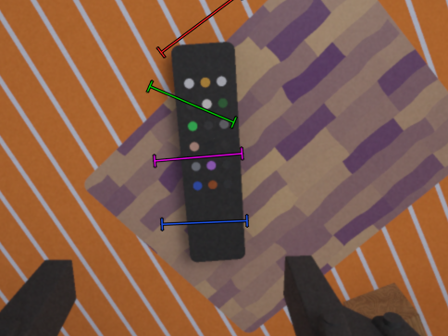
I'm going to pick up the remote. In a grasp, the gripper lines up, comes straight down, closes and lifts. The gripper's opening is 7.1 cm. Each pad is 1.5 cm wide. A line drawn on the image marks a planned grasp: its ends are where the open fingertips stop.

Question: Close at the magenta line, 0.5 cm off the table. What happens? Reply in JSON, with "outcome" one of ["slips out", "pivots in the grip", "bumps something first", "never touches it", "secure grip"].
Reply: {"outcome": "secure grip"}
